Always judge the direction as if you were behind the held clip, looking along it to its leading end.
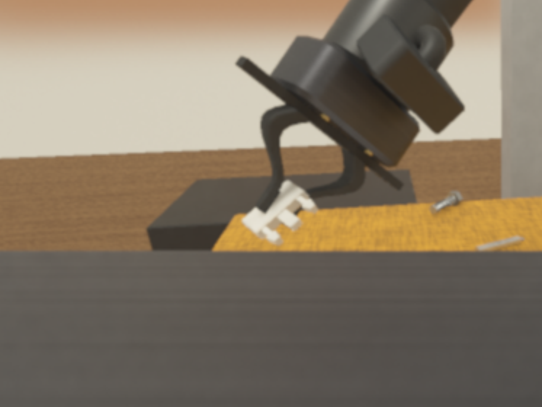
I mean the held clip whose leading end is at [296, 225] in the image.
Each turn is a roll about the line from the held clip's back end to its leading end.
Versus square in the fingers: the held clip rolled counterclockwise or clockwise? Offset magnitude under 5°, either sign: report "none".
counterclockwise
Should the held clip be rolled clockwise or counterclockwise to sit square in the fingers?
clockwise
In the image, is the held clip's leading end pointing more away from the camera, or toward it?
toward
